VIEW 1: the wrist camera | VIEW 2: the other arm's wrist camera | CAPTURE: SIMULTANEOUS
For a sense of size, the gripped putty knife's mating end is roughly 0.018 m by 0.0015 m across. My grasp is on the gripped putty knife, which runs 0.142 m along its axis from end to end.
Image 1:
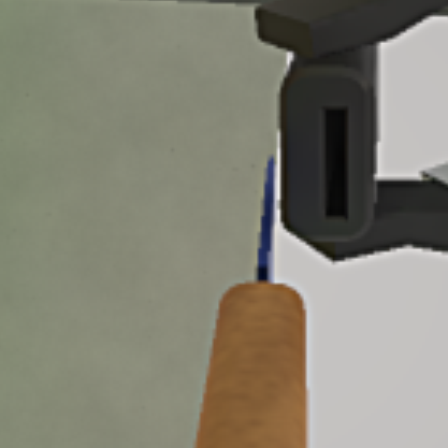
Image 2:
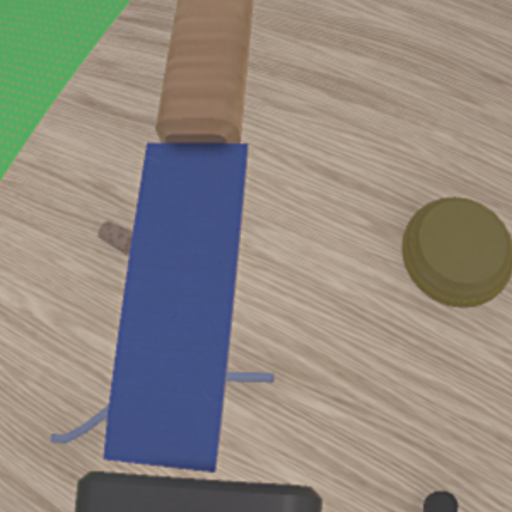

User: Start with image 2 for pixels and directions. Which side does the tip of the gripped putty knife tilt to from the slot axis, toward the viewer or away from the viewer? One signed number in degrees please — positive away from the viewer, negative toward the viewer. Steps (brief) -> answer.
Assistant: Tip at (158, 466)
50 mm back along its center line: (193, 171)
If it were straight, that would be at (184, 183)
The difference has a component of 13.6 px toward the viewer
At about 3.02 px/mm, that's 13.6 / 3.02 = 4.5 mm
Its back end leans asin(4.5 / 50) = 5° that way, so its tip points away from the viewer
Answer: 5
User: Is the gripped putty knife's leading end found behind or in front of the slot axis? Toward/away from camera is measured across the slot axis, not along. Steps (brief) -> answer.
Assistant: Image 2: tip at (158, 466), slot at (190, 480)
Image 1: tip at (271, 205), slot at (334, 165)
Let g be the gap along the axis, d the offset away from image 2's camera, and s the offset to the right in image 2
s ≈ -4.7 mm
In image 2 it looks 1.8 mm out along the axis: 1.0 g - 0.06 d = 1.8
In image 1 it looks -9.9 mm across the axis (right is positive): -0.95 d - 0.33 s = -9.9
Solving: g = 2.5 mm, d = 12.1 mm
Answer: Behind
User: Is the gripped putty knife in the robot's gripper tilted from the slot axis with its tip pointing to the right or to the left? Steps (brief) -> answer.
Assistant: Tip at (158, 466)
50 mm back along its center line: (193, 171)
If it were straight, that would be at (184, 183)
The difference has a component of 8.3 px to the right
At about 5.71 px/mm, that's 8.3 / 5.71 = 1.5 mm
Its back end leans asin(1.5 / 50) = 2° that way, so its tip points to the left
Answer: Left
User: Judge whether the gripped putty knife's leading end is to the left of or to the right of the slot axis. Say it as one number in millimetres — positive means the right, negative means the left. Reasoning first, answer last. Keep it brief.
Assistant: Tip at (158, 466), slot at (190, 480)
Gap along the axis ≈ 2.6 mm
Pushed straight in, it lands at (156, 483)
Its miss has a component of 32.8 px to the left
Scale that way ≈ 6.95 px/mm
Offset = 32.8 / 6.95 = 4.7 mm
Answer: -4.7
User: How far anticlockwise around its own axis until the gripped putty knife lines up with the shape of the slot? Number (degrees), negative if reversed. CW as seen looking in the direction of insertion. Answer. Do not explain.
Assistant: 2
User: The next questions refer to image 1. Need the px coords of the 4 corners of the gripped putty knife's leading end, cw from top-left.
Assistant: (269, 156), (274, 156), (272, 252), (268, 252)
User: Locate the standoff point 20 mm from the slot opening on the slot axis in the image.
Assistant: (328, 203)
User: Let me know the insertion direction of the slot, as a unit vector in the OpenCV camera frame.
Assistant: [0.14, -0.37, 0.92]
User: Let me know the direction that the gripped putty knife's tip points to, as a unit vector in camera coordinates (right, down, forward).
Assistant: [0.06, -0.33, 0.94]
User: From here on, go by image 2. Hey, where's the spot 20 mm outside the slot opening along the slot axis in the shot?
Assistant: (201, 338)
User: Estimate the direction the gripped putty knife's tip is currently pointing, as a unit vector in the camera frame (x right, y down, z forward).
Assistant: [-0.11, 0.99, -0.12]
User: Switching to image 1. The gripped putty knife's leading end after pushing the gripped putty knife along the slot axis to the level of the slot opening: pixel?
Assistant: (272, 200)
